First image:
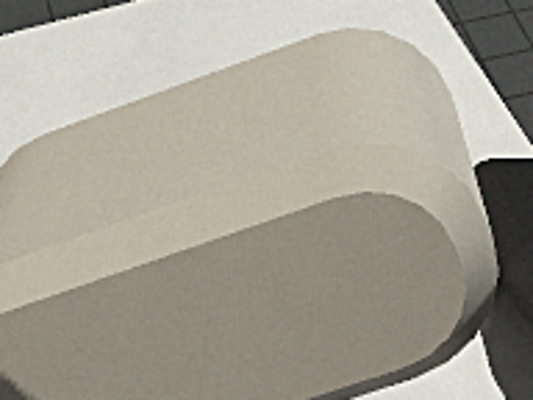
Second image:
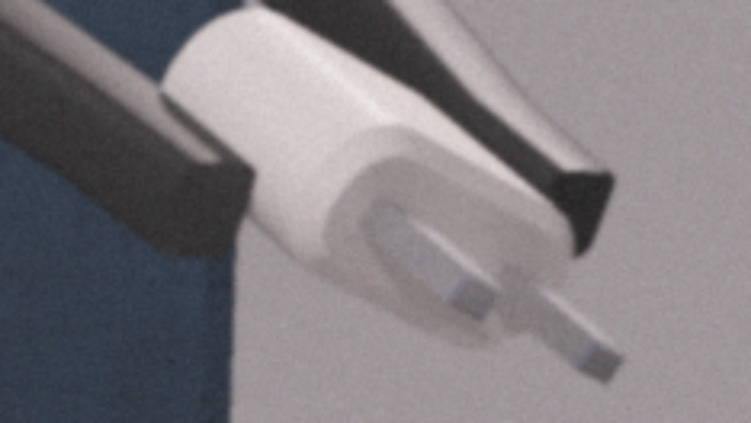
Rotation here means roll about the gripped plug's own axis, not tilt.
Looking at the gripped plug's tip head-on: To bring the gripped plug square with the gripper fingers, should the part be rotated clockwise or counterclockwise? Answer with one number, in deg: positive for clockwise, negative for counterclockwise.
-21.1
